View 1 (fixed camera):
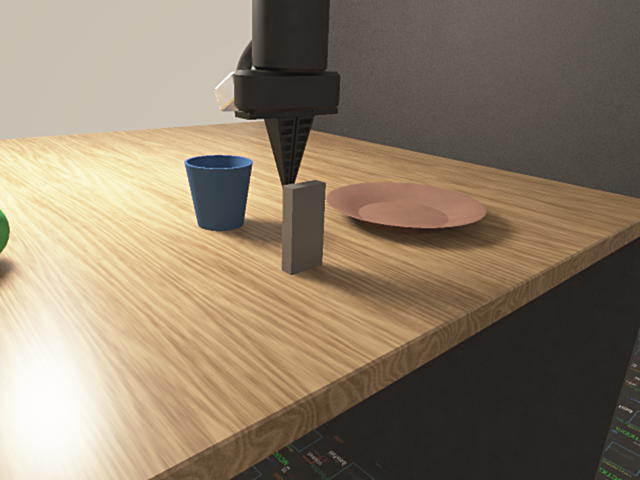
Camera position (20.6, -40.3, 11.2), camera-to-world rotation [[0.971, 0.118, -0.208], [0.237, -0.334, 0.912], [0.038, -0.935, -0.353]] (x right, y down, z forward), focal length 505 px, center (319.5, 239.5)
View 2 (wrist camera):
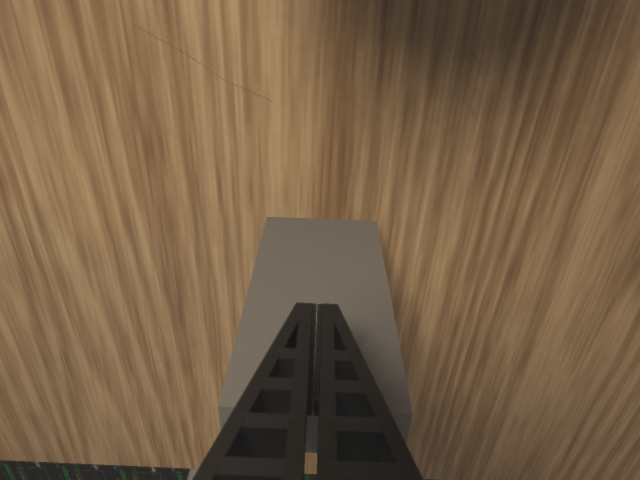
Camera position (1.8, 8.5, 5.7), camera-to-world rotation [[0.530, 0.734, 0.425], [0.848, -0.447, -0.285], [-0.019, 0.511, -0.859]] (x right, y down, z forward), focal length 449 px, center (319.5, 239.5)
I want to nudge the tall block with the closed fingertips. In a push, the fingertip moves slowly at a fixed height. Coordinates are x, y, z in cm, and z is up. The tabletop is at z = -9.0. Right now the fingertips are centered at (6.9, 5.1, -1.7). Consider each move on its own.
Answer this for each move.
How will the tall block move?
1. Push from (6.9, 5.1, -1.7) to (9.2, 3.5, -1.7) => It starts to tip over.
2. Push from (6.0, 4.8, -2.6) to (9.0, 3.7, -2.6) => It starts to tip over.
